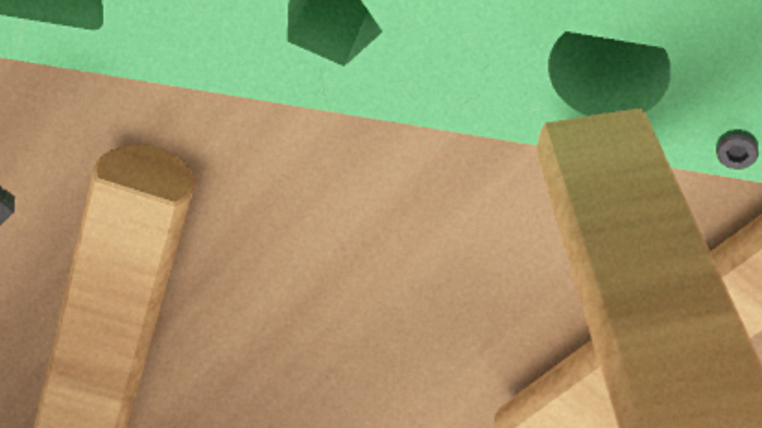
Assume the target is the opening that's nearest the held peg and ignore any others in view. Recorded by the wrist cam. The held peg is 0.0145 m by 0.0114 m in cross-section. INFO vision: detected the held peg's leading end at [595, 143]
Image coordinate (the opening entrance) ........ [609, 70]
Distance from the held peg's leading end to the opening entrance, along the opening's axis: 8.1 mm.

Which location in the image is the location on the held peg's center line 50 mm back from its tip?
[688, 389]

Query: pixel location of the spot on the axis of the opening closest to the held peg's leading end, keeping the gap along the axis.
[604, 106]

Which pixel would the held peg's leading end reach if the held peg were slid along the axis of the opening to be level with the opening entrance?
[600, 105]

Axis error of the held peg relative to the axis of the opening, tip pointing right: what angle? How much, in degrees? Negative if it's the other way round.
-14

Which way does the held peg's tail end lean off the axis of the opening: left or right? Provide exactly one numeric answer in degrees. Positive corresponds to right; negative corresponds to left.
14

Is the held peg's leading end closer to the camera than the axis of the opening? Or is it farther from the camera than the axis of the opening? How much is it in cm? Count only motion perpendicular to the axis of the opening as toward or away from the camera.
Farther, 0.56 cm

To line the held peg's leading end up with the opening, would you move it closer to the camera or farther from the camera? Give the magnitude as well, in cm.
Closer, 0.56 cm

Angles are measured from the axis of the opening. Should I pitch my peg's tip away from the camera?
No.

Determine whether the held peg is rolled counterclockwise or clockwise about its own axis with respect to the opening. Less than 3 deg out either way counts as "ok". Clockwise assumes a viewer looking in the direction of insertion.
Counterclockwise

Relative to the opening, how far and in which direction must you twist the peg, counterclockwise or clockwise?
Twist it 12° clockwise.

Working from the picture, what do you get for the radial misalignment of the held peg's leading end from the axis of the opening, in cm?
0.56 cm
